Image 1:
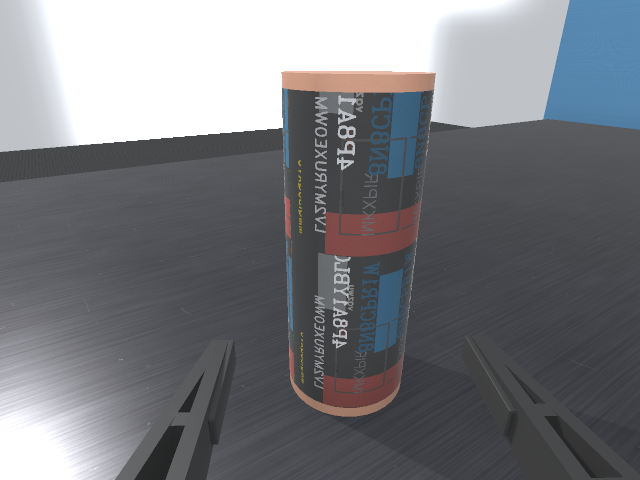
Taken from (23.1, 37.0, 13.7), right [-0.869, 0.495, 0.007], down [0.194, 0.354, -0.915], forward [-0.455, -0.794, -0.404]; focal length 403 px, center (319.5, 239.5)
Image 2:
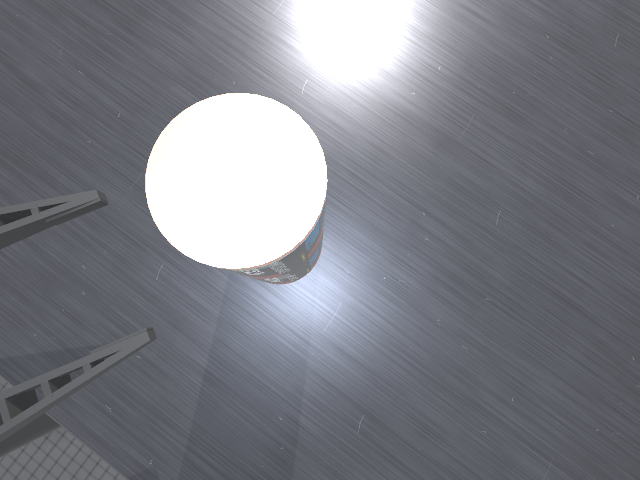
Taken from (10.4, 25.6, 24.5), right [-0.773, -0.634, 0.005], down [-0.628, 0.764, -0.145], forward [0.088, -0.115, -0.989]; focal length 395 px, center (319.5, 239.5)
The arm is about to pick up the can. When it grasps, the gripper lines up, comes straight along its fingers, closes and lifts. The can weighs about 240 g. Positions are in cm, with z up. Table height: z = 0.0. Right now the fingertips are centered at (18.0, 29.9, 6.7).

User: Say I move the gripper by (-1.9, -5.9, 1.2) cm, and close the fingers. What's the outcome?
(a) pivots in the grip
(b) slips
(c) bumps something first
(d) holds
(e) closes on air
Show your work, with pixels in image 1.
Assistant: Open fingertips: (231, 224) and (386, 223)
Their height above the table: 7.9 cm
Way in: a finger hits the can at (397, 233).
Answer: c
